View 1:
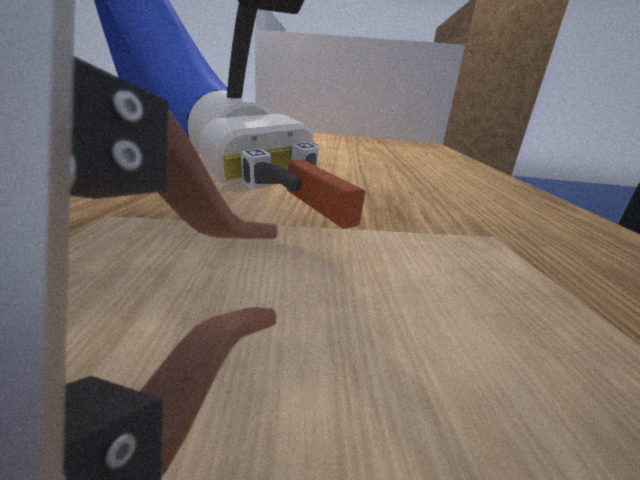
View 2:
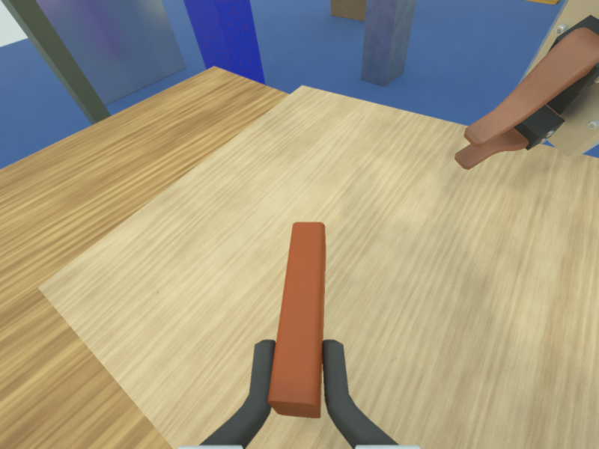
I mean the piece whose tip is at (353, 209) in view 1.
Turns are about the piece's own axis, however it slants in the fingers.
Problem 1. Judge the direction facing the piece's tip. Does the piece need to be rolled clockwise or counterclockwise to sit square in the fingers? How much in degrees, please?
counterclockwise, 5°
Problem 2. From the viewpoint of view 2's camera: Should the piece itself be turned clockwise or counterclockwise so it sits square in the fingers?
clockwise
